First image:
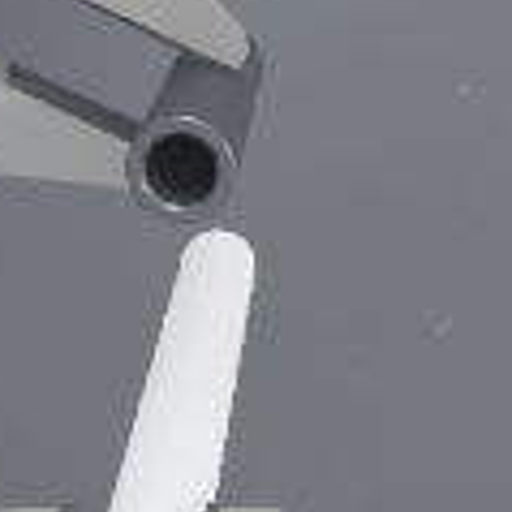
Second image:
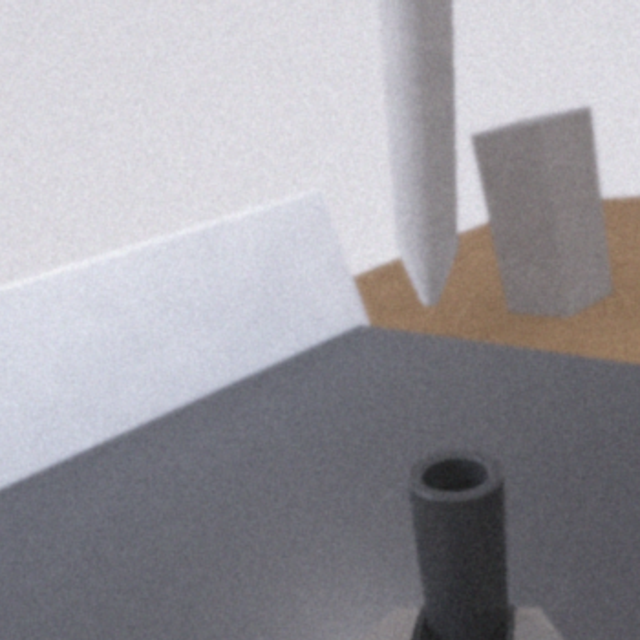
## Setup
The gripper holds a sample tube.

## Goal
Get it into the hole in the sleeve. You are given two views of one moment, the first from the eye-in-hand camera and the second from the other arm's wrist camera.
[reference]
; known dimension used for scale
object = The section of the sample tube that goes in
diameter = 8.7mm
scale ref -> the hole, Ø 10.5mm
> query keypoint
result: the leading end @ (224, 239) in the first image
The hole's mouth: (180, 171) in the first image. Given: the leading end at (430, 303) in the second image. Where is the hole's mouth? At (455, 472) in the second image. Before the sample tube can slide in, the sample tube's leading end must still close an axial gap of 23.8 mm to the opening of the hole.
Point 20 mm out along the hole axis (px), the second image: (444, 348)
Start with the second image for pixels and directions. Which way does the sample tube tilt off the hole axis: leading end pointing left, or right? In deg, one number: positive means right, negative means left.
-3
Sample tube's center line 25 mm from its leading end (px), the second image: (419, 89)
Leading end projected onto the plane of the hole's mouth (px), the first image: (239, 183)
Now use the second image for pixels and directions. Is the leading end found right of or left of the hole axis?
Left
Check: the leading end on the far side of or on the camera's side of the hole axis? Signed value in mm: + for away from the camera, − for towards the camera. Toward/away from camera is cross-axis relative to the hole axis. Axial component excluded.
8.3
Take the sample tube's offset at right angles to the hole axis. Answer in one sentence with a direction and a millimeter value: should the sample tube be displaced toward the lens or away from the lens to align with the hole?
It should be displaced 8.3 mm toward the lens.
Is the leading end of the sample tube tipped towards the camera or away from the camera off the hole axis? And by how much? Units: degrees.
Towards, 1°
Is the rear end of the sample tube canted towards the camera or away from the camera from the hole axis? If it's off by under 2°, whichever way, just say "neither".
neither
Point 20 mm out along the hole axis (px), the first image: (162, 217)
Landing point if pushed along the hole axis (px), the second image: (444, 447)
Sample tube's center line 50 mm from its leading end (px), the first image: (177, 442)
